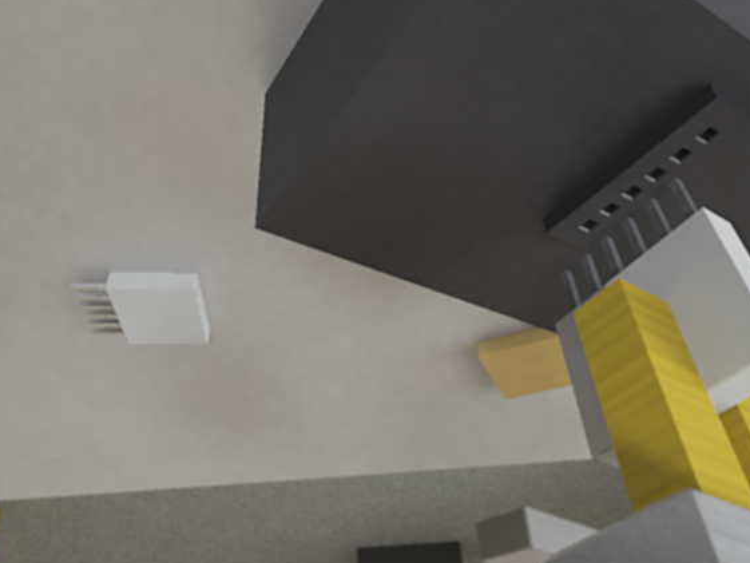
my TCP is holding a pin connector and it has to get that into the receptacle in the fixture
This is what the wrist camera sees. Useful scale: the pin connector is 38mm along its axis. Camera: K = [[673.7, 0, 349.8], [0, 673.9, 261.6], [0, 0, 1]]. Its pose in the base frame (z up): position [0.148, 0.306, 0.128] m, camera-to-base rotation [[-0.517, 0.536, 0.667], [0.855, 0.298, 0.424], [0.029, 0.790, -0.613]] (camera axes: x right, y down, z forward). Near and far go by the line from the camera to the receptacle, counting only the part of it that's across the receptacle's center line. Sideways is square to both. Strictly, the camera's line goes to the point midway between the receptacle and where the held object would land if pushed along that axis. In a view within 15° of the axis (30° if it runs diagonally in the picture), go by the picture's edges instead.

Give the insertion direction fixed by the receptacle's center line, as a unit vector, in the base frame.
[0.00, 0.00, -1.00]
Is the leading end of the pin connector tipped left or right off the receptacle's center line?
left
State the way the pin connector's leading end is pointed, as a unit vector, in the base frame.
[0.10, 0.10, -0.99]
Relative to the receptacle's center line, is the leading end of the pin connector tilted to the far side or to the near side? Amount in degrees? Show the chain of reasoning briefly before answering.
Leading end at (616, 230)
10 mm back along its center line: (632, 270)
If it were straight, that would be at (632, 276)
The difference has a component of 4.4 px to the near side
At about 3.3 px/mm, that's 4.4 / 3.3 = 1.3 mm
Its tail end leans asin(1.3 / 10) = 7° that way, so its leading end points to the far side
=> 7° to the far side
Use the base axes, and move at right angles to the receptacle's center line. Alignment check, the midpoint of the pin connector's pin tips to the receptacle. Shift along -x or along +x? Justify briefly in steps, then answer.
Move right ≈ 7.0 mm, along [-0.88, 0.48, 0.00]
Move to the far side ≈ -3.5 mm, along [0.48, 0.88, 0.00]
x: 7.0 × -0.88 + -3.5 × 0.48 = -7.8 mm
=> -x
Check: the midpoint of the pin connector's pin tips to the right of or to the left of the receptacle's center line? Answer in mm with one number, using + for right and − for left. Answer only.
-7.0
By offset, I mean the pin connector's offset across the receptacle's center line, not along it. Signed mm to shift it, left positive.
-7.0 mm
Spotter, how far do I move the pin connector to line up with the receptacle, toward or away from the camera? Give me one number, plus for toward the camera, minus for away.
+3.5 mm
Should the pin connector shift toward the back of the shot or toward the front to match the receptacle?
Toward the front
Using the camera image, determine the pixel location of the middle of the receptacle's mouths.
(644, 184)
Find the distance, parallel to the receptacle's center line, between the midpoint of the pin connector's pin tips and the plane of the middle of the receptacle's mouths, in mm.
5.0 mm
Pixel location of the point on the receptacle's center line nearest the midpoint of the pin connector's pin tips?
(653, 205)
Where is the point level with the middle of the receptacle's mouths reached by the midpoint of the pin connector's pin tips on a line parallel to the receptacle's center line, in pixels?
(609, 209)
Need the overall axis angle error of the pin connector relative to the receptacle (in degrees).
8
